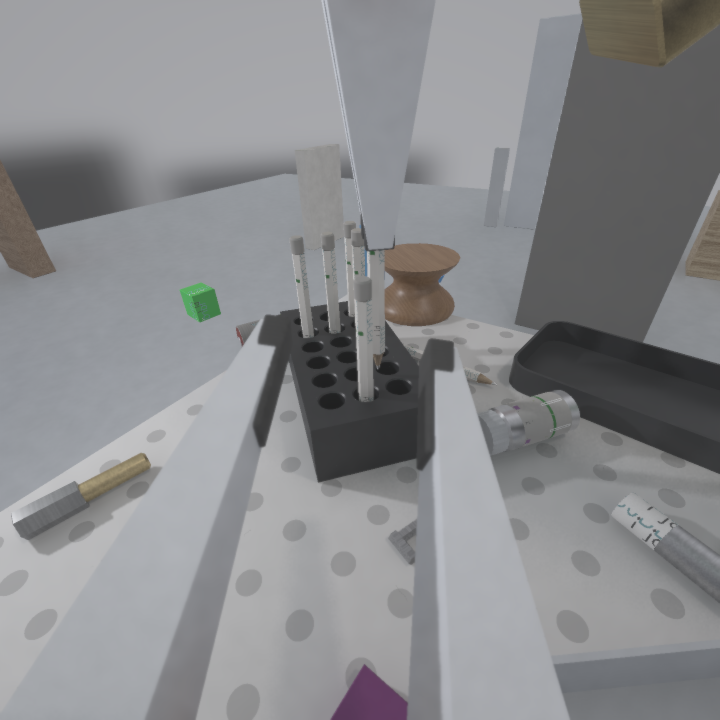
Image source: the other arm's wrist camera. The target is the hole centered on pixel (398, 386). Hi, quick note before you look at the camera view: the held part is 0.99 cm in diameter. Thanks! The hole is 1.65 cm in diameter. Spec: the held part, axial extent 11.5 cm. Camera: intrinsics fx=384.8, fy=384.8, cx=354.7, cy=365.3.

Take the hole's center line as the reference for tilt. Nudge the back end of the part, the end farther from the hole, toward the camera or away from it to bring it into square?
Away from it
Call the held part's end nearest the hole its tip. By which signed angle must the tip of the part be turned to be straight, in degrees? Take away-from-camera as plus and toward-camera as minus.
-3°
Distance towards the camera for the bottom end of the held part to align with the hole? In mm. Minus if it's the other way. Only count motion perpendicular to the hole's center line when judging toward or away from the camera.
13
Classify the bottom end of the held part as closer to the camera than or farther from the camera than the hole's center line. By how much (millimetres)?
13 mm farther
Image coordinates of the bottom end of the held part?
[378, 368]
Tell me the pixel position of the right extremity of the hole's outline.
[411, 386]
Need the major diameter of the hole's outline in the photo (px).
25
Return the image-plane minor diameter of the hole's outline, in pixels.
15
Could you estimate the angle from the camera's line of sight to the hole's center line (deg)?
52
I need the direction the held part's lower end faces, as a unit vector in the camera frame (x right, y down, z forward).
[0.05, 0.79, 0.61]
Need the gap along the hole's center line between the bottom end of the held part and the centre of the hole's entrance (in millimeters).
4
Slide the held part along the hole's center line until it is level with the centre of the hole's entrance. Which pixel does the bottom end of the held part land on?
[378, 374]
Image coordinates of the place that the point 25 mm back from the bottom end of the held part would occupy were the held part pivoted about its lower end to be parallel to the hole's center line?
[377, 337]
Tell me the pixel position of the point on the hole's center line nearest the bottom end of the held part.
[399, 380]
